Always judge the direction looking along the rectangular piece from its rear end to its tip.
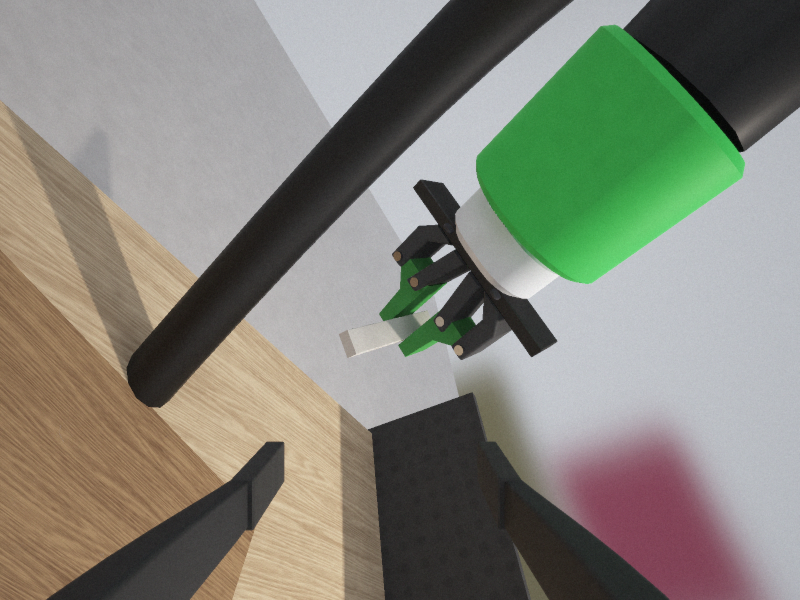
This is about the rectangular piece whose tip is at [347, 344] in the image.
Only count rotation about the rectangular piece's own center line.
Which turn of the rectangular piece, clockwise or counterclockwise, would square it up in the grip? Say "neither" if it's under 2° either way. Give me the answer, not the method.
clockwise
